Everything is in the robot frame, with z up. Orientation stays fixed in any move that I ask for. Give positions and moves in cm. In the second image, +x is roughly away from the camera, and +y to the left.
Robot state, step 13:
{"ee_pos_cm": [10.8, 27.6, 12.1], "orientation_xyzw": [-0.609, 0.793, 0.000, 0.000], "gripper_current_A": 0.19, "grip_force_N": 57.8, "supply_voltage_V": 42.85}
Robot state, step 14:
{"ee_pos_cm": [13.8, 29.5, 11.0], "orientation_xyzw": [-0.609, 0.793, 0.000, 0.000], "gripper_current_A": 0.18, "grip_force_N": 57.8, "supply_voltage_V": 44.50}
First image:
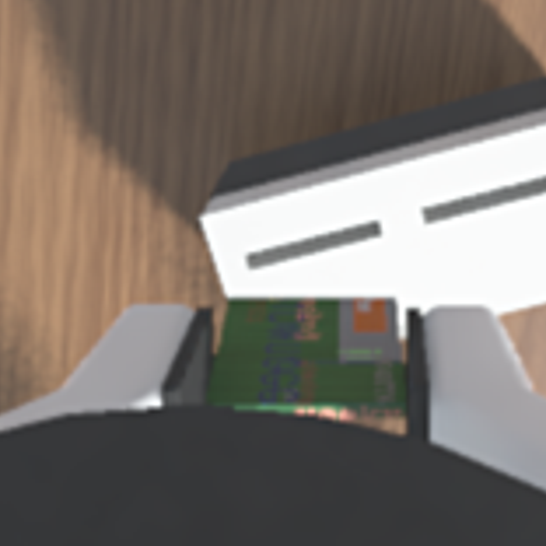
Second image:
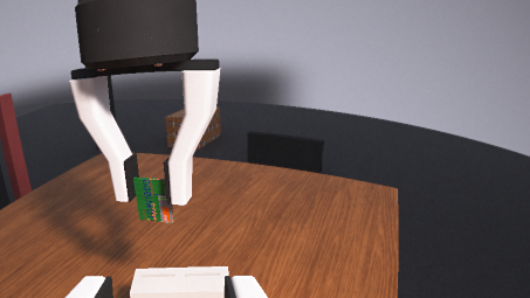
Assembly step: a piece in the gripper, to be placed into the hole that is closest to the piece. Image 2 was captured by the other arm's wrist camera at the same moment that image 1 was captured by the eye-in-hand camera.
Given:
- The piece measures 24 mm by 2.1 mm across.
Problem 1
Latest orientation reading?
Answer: [-0.609, 0.793, 0.000, 0.000]
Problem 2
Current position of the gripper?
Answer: [13.8, 29.5, 11.0]
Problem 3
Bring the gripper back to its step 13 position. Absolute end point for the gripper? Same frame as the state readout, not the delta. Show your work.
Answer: Now at [13.8, 29.5, 11.0]
Move by [-3.0, -1.9, 1.1]
x: 13.8 - 3.0 = 10.8
y: 29.5 - 1.9 = 27.6
z: 11.0 + 1.1 = 12.1
Answer: [10.8, 27.6, 12.1]
